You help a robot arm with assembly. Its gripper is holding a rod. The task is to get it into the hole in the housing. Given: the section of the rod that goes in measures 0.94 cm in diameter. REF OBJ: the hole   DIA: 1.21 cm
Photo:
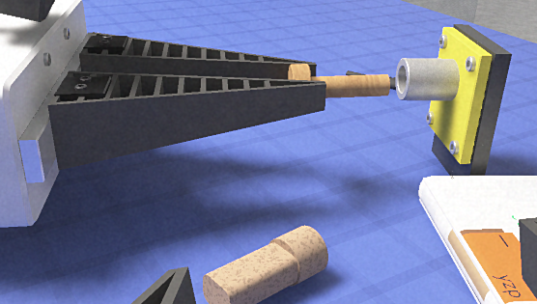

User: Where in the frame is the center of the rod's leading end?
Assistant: (387, 85)

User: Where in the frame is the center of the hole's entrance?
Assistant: (401, 79)

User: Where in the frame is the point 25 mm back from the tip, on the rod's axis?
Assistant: (330, 87)

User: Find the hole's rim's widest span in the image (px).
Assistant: 27 px

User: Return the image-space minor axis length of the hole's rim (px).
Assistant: 9 px

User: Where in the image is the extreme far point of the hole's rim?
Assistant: (397, 79)

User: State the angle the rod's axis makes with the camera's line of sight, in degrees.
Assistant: 74°

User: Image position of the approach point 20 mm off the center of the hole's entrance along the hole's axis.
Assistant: (358, 79)

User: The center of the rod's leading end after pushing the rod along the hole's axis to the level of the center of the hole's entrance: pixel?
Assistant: (410, 85)

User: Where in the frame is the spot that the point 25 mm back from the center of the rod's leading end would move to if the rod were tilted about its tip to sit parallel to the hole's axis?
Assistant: (330, 84)

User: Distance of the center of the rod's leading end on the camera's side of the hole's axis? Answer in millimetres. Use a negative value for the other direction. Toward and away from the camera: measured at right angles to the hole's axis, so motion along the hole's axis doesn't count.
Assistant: +12.4

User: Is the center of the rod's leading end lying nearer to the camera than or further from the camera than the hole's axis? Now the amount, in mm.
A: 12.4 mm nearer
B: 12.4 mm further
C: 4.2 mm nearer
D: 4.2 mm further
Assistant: A

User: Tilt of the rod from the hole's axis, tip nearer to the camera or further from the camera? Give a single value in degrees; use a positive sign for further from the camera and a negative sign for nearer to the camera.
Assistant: -1

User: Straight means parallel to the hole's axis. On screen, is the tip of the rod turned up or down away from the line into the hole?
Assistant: up

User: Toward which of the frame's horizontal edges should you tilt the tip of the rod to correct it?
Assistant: Toward the bottom edge

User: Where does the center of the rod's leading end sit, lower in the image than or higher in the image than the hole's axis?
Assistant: lower

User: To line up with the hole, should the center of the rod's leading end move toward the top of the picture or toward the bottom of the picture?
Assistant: up
